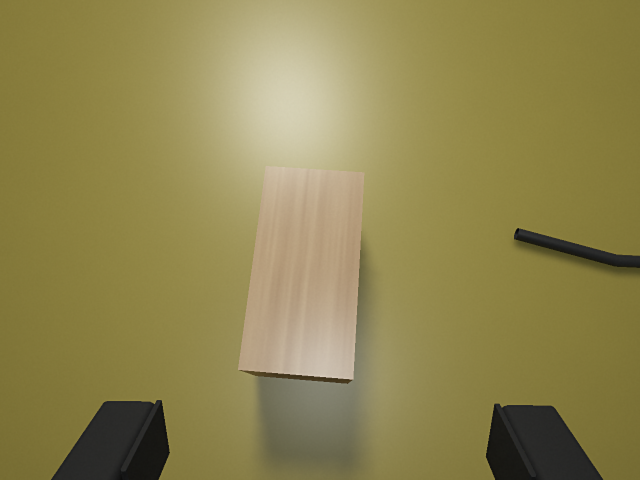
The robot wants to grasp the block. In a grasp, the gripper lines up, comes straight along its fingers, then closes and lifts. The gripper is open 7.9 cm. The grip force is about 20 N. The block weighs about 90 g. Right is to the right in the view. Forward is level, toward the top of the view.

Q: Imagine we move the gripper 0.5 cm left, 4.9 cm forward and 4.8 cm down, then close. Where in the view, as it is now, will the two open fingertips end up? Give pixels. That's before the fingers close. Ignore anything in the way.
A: [210, 281] and [416, 282]

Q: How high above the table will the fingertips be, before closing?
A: 4.4 cm

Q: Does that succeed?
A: Yes.
